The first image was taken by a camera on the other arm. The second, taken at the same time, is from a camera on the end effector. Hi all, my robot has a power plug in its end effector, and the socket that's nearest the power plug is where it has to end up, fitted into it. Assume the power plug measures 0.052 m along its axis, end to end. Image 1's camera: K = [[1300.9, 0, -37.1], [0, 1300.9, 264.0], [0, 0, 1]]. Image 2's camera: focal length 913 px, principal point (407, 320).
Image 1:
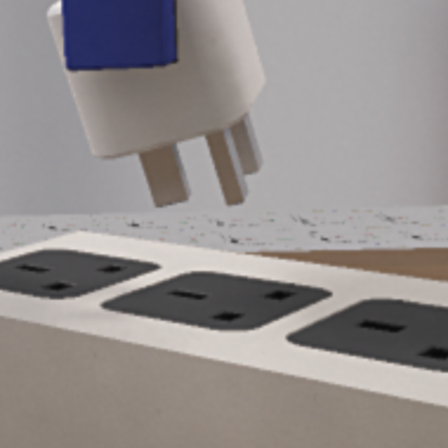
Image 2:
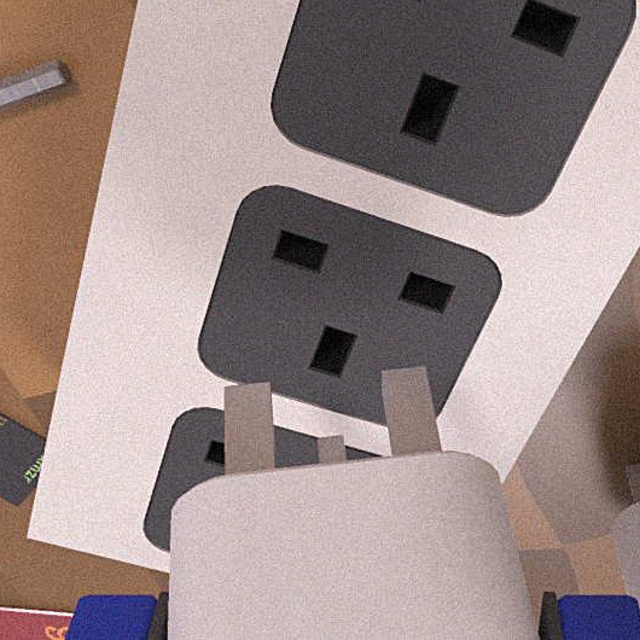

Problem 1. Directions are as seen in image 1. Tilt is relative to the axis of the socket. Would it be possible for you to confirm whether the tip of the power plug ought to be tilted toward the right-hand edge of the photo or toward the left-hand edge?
It ought to be tilted toward the left-hand edge.

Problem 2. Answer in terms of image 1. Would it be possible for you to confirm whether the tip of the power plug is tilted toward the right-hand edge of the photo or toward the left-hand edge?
It is tilted toward the right-hand edge.

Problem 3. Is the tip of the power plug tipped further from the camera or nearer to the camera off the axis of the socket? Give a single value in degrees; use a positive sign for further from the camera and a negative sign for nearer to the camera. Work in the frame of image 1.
5.5

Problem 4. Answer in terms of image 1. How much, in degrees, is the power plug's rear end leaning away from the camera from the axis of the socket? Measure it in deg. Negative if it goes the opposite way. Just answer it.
-5.5

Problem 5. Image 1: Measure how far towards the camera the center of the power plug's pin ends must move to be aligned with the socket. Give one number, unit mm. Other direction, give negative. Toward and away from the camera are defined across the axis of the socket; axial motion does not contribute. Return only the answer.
2

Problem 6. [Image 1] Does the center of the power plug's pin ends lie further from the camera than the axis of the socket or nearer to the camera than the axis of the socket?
Further

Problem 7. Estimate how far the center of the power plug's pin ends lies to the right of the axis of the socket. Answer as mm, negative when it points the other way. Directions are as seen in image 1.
-3

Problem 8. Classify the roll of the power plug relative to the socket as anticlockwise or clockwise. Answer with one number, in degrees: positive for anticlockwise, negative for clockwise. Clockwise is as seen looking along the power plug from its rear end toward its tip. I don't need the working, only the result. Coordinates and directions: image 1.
20.4

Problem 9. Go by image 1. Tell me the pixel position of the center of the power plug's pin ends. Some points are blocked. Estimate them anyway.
(205, 194)

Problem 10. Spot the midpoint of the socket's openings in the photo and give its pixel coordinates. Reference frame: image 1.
(216, 298)

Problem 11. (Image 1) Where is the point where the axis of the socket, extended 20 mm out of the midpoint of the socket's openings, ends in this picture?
(217, 213)

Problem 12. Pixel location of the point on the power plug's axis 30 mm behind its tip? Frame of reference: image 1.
(166, 69)

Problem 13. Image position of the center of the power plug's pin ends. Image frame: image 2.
(329, 421)

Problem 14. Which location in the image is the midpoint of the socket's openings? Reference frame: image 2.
(346, 318)

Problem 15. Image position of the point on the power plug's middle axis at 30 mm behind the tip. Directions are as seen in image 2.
(349, 610)

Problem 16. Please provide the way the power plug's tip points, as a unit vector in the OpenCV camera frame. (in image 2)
[-0.14, -0.74, 0.66]

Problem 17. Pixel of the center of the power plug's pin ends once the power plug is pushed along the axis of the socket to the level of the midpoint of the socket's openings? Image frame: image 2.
(339, 333)

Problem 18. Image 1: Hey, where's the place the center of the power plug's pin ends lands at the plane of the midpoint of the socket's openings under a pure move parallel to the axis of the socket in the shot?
(204, 296)

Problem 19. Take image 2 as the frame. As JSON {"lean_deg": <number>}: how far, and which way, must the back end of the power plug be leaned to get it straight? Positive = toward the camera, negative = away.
{"lean_deg": 14.6}

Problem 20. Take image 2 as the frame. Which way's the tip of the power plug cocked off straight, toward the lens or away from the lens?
Toward
